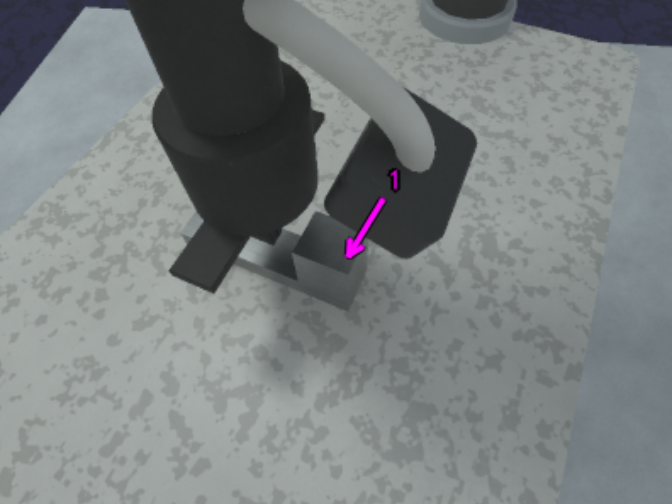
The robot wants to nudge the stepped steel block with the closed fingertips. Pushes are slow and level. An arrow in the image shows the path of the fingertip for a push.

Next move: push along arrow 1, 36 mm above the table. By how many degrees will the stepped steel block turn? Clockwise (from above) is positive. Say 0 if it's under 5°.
19
